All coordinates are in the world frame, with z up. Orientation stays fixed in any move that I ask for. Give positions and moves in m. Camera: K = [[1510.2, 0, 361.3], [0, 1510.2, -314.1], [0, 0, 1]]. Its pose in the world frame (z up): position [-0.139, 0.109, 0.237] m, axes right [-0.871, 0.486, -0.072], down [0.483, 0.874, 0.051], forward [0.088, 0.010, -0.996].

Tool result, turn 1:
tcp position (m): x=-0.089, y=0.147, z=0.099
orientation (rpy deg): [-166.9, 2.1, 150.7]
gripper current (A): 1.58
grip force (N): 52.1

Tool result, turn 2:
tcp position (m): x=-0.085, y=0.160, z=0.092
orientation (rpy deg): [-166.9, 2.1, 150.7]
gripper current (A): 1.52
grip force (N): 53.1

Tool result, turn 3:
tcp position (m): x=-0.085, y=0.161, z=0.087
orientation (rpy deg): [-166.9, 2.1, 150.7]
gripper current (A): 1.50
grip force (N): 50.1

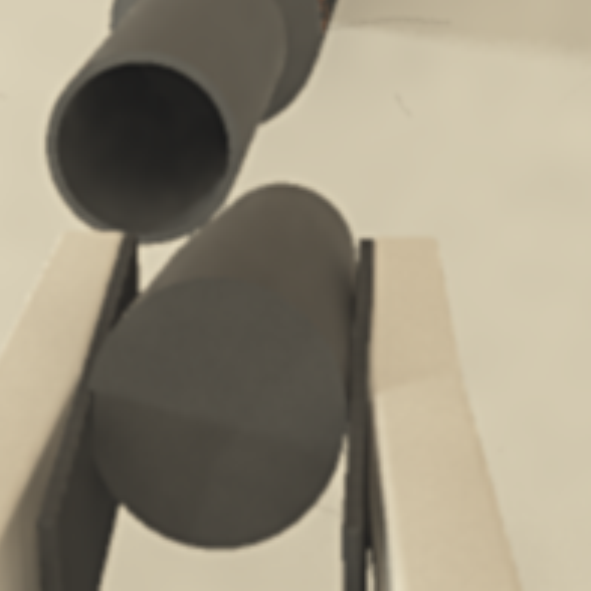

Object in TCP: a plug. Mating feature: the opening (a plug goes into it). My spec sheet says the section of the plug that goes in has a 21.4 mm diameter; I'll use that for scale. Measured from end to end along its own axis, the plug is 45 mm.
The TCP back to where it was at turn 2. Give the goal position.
x=-0.085, y=0.160, z=0.092
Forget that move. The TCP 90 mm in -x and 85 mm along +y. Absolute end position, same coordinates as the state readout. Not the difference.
x=-0.175, y=0.246, z=0.087
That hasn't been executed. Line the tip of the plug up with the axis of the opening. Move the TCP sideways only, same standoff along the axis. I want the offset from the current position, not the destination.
x=0.012, y=-0.017, z=0.000
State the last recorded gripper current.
1.50 A
